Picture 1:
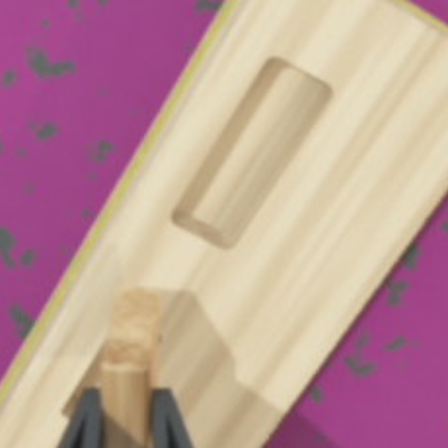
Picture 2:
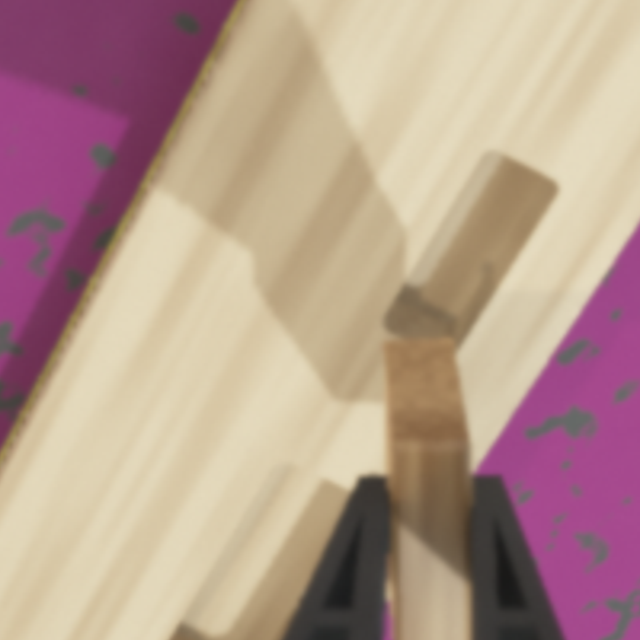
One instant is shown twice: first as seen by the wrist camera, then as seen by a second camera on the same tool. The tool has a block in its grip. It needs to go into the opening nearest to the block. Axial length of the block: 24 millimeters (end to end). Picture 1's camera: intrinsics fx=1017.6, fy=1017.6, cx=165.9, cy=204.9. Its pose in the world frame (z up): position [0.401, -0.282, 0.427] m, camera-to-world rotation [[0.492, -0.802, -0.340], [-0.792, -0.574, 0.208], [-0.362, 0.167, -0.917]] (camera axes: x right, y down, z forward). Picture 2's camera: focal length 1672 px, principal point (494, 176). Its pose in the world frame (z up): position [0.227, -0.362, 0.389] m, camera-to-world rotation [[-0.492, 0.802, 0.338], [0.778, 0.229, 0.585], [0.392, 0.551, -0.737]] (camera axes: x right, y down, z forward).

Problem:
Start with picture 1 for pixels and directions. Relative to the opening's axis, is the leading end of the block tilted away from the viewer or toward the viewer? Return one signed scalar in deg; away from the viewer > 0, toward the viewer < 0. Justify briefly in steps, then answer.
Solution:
Leading end at (138, 341)
20 mm back along its center line: (127, 411)
If it were straight, that would be at (137, 405)
The difference has a component of 7.0 px away from the viewer
At about 5.17 px/mm, that's 7.0 / 5.17 = 1.4 mm
Its rear end leans asin(1.4 / 20) = 4° that way, so its leading end points toward the viewer
Answer: -4
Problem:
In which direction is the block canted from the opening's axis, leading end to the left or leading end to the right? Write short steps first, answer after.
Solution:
Leading end at (138, 341)
20 mm back along its center line: (127, 411)
If it were straight, that would be at (137, 405)
The difference has a component of 9.3 px to the left
At about 6.17 px/mm, that's 9.3 / 6.17 = 1.5 mm
Its rear end leans asin(1.5 / 20) = 4° that way, so its leading end points to the right
Answer: Right
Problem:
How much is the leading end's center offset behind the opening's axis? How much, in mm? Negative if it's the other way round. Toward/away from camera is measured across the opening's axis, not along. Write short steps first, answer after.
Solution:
Picture 1: leading end at (138, 341), opening at (110, 376)
Picture 2: leading end at (418, 434), opening at (469, 256)
Let g be the gap along the axis, d the offset away from picture 1's camera, and s the offset to the right in picture 1
s ≈ 4.9 mm
In picture 1 it looks -6.5 mm out along the axis: 0.55 g + 0.84 d - 0.02 s = -6.5
In picture 2 it looks 19.6 mm out along the axis: 0.44 g - 0.9 d - 0.05 s = 19.6
Solving: g = 12.6 mm, d = -15.9 mm
Answer: -15.9
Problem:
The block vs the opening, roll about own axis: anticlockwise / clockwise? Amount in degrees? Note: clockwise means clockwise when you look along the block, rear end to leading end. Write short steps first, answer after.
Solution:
Across its leading end, its midline runs from (119, 340) to (156, 342)
Matched to the opening, that would run from (121, 332) to (154, 349)
So it's rolled about 29° anticlockwise
Answer: Anticlockwise, 29 degrees
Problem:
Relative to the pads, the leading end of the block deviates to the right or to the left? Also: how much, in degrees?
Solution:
Right, 4 degrees
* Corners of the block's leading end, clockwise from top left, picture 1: (119, 285), (157, 287), (156, 393), (120, 391)
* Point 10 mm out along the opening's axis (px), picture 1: (108, 405)
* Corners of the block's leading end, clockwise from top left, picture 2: (387, 341), (449, 339), (448, 523), (389, 525)
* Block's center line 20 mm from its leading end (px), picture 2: (429, 530)
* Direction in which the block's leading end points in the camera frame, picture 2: [-0.10, -0.34, 0.94]
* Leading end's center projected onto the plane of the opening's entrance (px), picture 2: (421, 376)
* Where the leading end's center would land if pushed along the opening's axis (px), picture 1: (138, 306)
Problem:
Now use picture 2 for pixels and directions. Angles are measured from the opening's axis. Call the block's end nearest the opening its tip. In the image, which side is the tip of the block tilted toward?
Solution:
Left
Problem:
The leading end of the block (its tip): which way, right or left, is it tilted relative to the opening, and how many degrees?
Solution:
Left, 4°
